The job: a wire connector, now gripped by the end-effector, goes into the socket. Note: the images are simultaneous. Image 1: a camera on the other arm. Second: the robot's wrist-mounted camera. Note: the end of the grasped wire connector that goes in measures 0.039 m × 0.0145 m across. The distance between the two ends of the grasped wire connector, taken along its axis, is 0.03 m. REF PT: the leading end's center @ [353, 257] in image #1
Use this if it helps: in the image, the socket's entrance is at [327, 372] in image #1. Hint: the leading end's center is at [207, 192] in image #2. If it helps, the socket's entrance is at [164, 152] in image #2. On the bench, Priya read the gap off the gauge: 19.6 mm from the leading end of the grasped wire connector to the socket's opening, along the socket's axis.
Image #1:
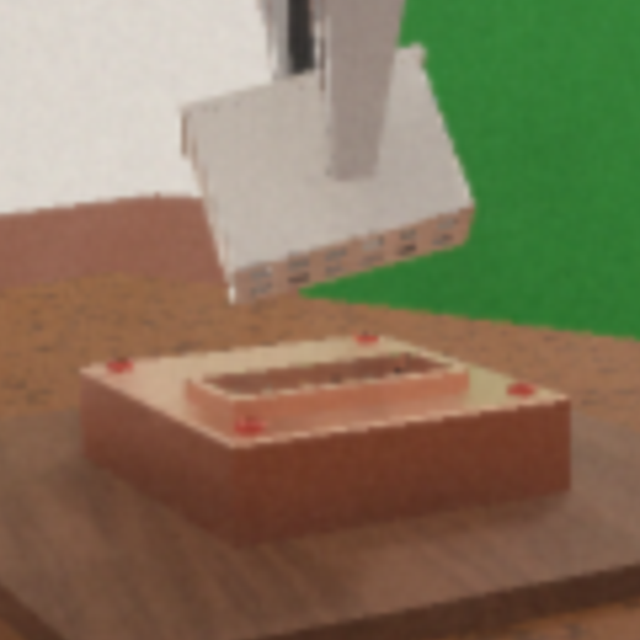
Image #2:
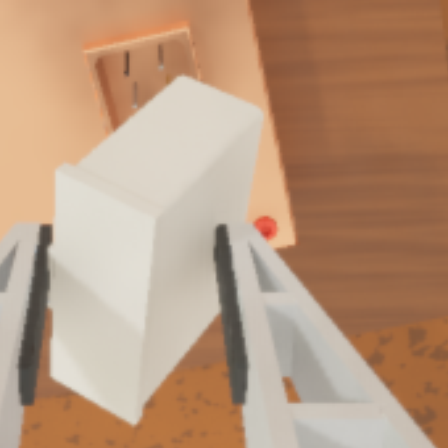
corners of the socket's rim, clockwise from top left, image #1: [195, 377], [409, 352], [458, 368], [237, 396]
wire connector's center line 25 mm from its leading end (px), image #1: [307, 120]
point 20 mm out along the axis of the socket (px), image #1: [326, 249]
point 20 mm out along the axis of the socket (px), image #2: [167, 209]
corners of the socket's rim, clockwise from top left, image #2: [92, 57], [182, 37], [230, 239], [148, 257]
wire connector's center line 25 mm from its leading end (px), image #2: [116, 286]
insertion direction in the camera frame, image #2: [-0.02, -0.42, 0.91]
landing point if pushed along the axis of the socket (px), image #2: [200, 138]
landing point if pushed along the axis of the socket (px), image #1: [354, 379]
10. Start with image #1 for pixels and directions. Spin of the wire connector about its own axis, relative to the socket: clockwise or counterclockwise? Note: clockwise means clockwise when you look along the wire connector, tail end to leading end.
clockwise
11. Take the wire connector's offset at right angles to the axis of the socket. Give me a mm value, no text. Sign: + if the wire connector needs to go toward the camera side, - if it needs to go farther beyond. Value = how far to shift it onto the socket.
-5.2
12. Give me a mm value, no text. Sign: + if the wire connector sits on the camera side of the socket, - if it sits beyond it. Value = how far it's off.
5.2
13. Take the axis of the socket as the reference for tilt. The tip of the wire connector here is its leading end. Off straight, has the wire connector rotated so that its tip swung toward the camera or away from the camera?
Toward the camera
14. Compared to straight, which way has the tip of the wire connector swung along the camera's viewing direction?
Toward the camera
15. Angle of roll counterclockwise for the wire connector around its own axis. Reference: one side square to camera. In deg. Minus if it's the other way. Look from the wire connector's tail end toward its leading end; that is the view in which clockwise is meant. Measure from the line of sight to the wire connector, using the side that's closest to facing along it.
10.2
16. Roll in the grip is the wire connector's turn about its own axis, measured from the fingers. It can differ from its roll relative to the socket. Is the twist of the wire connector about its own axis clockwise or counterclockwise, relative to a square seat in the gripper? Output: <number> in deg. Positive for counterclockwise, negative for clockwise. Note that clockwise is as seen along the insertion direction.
-4.1
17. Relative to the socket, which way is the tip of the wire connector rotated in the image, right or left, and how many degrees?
Right, 16.9 degrees
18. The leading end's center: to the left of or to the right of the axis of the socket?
right
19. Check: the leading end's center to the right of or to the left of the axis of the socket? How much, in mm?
right, 4.2 mm
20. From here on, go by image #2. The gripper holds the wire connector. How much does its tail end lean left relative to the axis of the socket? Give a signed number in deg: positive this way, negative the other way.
34.2
